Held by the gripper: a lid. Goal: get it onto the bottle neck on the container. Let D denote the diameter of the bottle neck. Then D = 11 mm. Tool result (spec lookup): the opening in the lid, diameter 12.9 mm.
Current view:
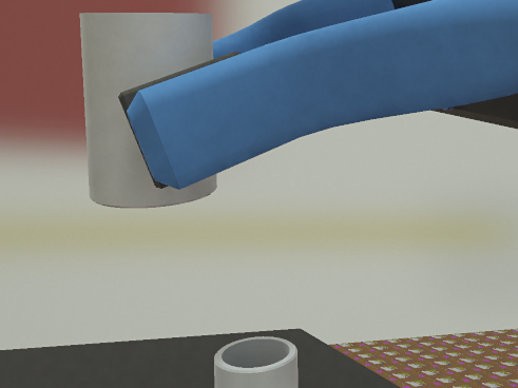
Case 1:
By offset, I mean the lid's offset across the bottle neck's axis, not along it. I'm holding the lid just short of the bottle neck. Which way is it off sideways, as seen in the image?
Left.
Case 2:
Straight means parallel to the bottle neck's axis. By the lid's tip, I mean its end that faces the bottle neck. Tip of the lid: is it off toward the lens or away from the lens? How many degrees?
Away from the lens, 5°
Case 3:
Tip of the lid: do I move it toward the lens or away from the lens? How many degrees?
Toward the lens, 5°
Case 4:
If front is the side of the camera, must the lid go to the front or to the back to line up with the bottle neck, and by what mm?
To the front, 6.2 mm.
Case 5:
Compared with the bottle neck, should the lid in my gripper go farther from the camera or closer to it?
It should go closer to the camera.
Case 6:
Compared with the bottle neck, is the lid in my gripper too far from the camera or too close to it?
It's too far from the camera.
